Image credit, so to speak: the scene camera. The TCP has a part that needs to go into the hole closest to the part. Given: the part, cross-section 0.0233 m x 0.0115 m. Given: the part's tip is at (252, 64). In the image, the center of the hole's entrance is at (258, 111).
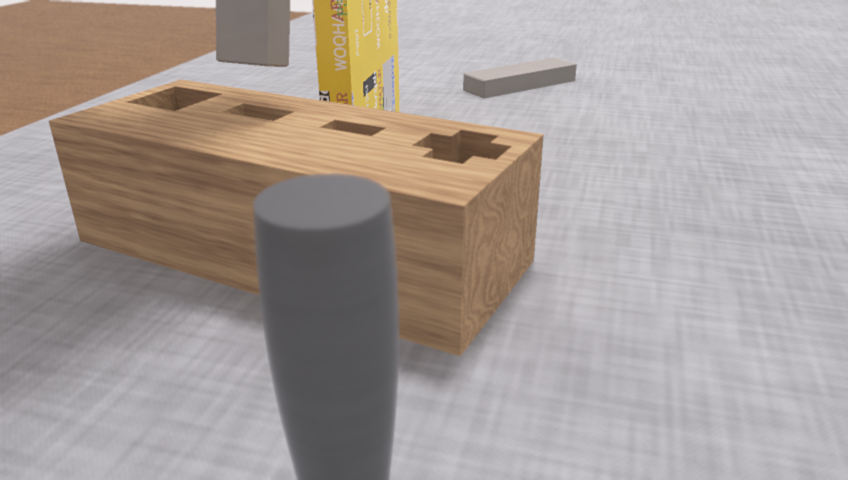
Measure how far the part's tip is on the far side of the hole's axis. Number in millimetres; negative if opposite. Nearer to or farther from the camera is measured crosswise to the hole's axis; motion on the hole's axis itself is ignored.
0.0
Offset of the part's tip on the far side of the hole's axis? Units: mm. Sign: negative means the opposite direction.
0.0
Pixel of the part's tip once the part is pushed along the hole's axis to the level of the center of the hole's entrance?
(258, 111)
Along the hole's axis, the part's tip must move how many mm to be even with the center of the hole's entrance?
17.2 mm
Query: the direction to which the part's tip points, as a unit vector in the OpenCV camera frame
[-0.07, 0.96, 0.25]
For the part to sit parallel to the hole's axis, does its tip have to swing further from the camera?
Yes
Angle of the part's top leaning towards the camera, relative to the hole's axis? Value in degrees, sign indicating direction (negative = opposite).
-11.2
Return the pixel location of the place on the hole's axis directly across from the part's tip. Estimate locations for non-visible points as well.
(252, 64)
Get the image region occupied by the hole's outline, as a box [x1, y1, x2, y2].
[221, 103, 295, 121]
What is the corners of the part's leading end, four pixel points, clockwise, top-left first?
(218, 61), (238, 62), (286, 67), (267, 66)
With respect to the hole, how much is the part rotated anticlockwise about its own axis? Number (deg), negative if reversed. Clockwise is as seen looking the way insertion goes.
-1.1
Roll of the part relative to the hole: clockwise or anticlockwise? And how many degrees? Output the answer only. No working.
Clockwise, 1.1°
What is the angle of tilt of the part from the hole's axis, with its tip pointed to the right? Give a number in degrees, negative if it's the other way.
-7.4
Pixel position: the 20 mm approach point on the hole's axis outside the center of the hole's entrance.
(251, 56)
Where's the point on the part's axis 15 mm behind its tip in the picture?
(252, 20)
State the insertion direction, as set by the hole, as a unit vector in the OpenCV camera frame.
[0.01, 0.89, 0.46]
